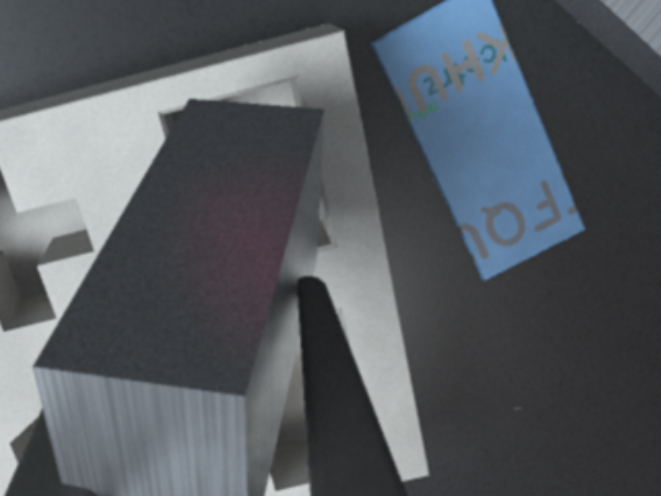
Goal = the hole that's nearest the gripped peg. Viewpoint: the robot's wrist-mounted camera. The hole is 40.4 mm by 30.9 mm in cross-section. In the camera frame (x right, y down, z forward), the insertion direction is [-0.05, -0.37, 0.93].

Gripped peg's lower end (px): (256, 183)
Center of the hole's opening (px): (250, 182)
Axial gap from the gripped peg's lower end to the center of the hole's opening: 17.9 mm
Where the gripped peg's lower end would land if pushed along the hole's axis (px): (251, 163)
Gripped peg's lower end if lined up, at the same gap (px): (255, 204)
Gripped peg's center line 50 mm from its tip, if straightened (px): (276, 269)
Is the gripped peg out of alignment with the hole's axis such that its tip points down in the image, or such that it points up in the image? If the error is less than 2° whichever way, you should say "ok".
Up
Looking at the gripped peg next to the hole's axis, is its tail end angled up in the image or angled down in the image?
Down
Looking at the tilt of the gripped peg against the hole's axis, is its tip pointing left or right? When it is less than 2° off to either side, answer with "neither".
Right
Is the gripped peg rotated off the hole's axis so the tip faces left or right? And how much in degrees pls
Right, 14°
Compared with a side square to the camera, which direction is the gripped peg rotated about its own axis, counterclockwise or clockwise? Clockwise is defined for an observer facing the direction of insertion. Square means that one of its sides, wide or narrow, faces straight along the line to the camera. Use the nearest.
Counterclockwise
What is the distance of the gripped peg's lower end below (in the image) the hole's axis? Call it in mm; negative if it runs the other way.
-4.5
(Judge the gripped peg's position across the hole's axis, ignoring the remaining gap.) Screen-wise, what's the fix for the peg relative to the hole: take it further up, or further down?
Take it further down on the screen.
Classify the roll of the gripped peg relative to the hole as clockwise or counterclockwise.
Clockwise
